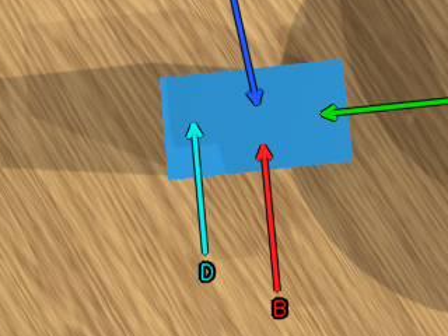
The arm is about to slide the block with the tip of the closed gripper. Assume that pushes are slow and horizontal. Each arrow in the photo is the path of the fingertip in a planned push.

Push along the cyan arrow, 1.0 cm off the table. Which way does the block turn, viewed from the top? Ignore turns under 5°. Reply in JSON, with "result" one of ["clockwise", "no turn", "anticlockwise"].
{"result": "clockwise"}
